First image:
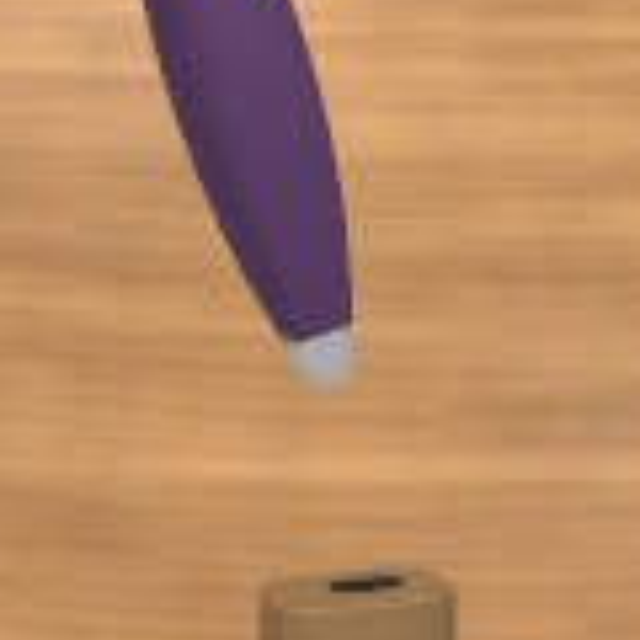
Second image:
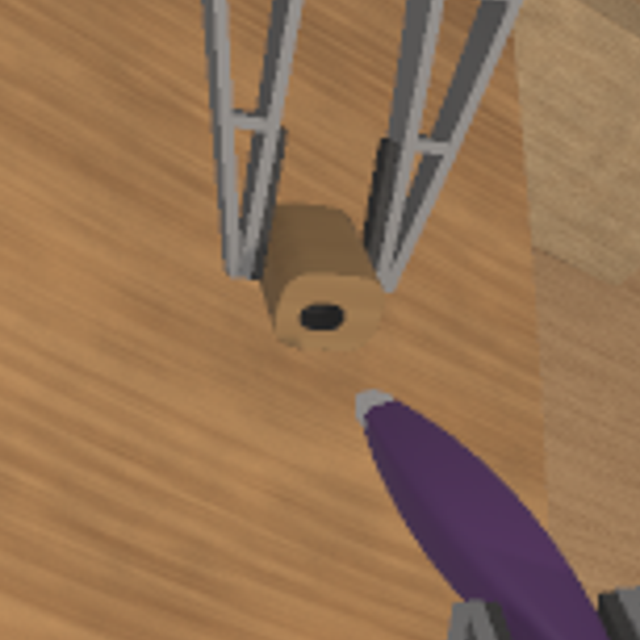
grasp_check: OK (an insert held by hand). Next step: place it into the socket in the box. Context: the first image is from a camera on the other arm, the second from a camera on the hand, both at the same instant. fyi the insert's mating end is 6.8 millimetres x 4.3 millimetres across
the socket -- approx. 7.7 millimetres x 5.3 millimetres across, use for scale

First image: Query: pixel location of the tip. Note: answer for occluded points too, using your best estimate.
[332, 382]

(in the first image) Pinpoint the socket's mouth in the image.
[366, 584]

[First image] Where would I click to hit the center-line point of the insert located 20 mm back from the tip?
[274, 190]

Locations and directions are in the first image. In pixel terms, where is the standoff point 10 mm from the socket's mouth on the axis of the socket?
[366, 487]

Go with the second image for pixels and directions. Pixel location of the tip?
[366, 396]

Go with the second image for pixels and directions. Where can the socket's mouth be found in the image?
[322, 317]

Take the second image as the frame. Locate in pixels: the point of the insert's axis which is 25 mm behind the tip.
[449, 499]

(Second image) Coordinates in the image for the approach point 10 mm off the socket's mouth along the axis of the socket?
[334, 351]

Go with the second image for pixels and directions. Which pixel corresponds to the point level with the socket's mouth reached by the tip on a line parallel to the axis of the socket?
[337, 324]

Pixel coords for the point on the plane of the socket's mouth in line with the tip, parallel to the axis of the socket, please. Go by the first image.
[333, 584]

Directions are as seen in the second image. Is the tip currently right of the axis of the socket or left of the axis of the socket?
right

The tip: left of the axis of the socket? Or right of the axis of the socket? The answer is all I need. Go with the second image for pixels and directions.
right

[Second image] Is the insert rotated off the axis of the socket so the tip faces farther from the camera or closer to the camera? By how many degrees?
8° closer

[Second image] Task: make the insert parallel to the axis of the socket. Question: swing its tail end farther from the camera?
no

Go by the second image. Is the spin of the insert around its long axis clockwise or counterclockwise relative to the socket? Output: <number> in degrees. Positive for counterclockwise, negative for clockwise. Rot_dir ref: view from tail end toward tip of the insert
12

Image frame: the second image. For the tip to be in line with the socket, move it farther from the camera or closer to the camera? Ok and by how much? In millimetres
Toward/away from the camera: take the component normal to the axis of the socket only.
2.4 mm closer

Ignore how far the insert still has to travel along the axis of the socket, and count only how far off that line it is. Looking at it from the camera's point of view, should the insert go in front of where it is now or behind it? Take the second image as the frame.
front
